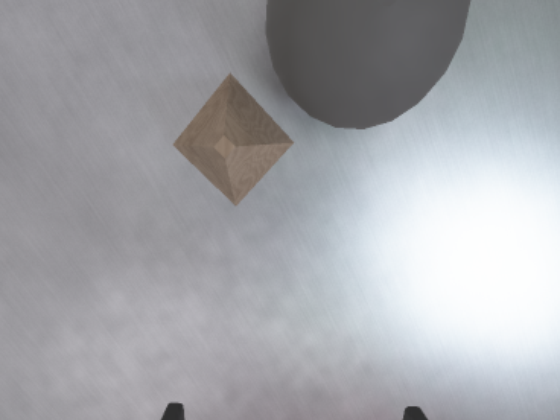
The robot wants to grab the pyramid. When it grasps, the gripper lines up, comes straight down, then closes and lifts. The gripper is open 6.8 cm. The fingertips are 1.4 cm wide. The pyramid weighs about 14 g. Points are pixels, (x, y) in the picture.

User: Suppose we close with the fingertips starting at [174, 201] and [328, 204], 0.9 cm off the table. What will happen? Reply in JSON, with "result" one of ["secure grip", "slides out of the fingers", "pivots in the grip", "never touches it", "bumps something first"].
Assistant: {"result": "slides out of the fingers"}
